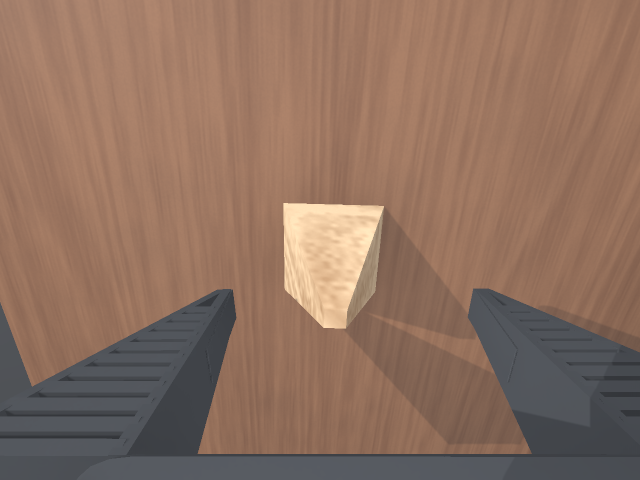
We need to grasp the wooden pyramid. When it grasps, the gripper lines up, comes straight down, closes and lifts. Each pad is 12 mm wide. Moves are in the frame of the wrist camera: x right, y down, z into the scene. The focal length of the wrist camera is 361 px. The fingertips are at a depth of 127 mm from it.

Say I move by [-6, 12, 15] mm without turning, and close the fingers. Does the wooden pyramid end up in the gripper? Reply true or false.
false
